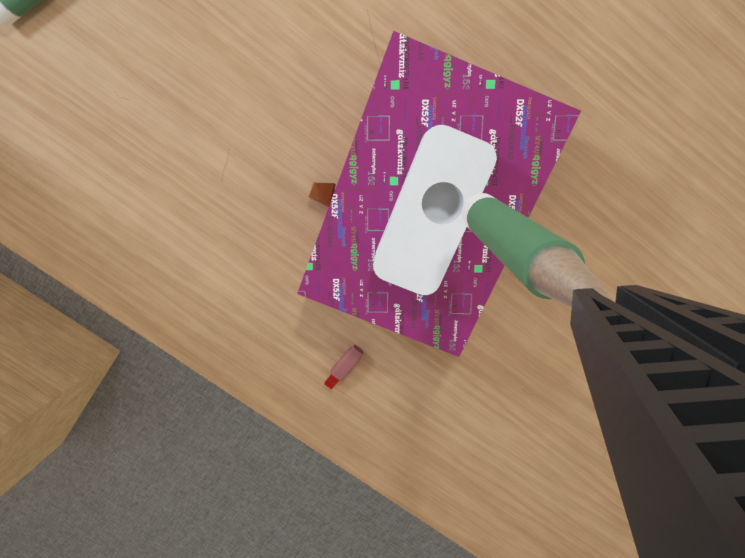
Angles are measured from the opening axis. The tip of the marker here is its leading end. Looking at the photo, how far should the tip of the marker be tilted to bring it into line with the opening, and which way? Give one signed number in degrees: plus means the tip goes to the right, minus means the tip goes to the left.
4°

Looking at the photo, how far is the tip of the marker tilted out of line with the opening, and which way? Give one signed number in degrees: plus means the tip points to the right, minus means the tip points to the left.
-4°

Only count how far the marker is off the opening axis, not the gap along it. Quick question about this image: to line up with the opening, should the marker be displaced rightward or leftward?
It should be displaced leftward.

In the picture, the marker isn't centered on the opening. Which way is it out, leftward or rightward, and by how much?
Rightward, 13.2 mm

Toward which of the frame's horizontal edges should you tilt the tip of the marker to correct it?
Toward the bottom edge
